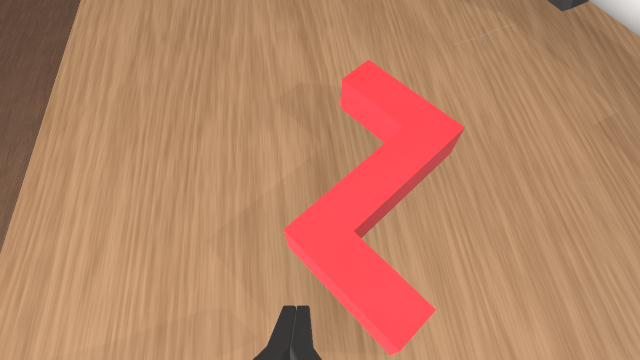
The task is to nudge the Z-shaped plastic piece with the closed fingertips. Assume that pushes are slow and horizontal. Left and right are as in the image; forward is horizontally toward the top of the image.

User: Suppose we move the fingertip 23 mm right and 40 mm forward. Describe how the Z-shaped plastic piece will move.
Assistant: It slides along with almost no turn.

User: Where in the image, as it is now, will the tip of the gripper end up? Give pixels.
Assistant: (358, 213)

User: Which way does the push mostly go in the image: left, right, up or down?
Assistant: up
